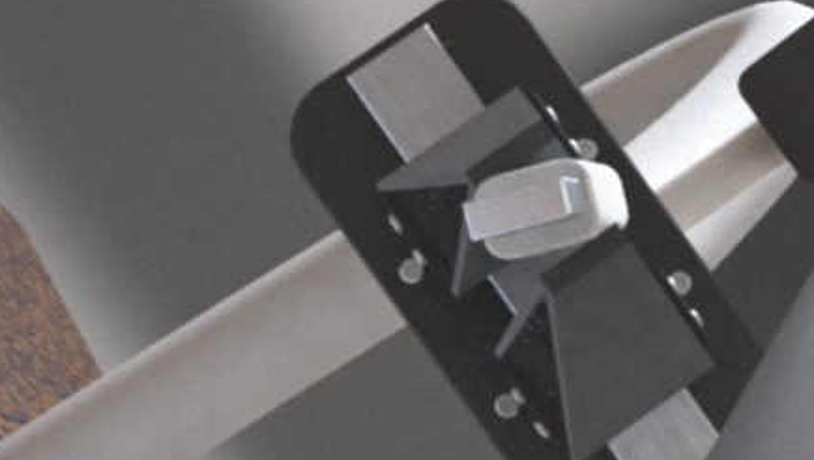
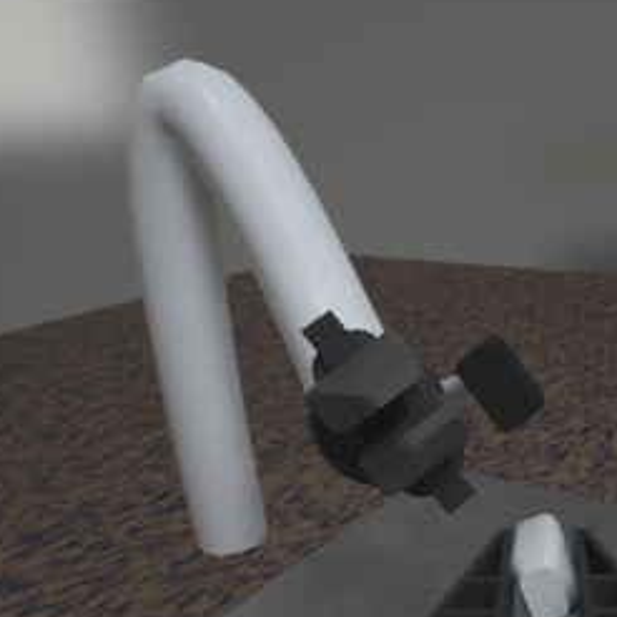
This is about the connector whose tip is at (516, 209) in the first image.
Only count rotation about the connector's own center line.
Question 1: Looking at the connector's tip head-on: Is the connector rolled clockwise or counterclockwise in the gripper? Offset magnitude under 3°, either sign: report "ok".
Clockwise

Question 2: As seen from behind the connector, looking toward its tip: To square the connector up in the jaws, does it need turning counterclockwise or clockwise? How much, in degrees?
Clockwise, 21°

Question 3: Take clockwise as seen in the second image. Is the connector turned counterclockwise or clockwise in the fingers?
Counterclockwise

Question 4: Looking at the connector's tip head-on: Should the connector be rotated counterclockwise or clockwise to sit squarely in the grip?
Counterclockwise
